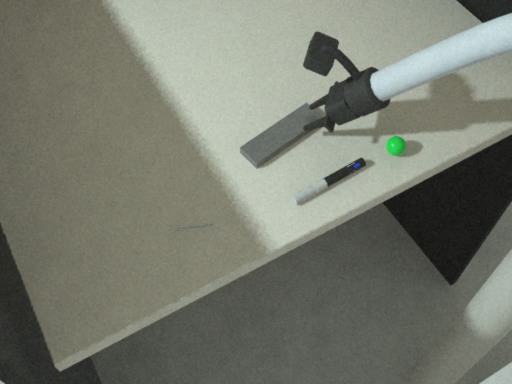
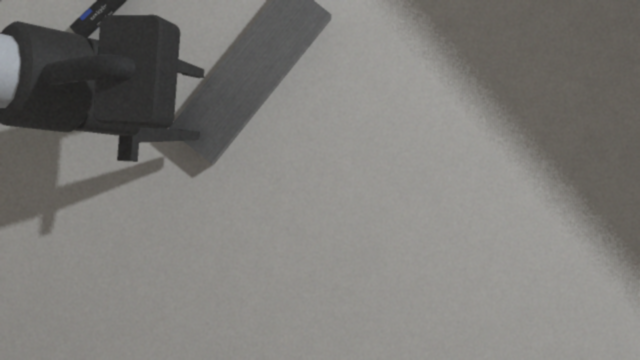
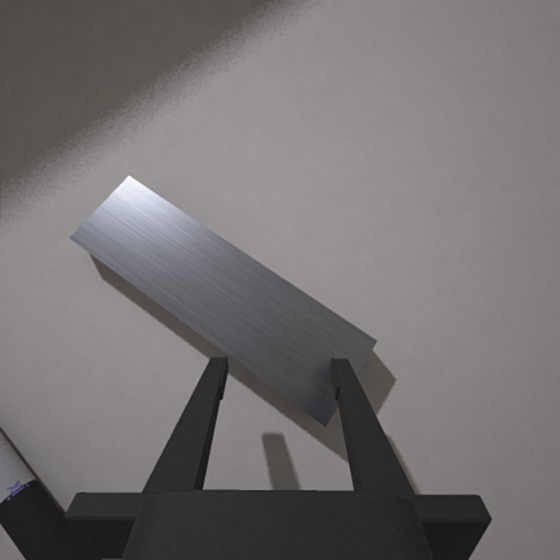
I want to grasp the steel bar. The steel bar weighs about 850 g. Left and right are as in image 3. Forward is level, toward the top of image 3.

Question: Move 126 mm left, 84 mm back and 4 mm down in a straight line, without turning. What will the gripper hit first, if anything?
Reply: Nothing
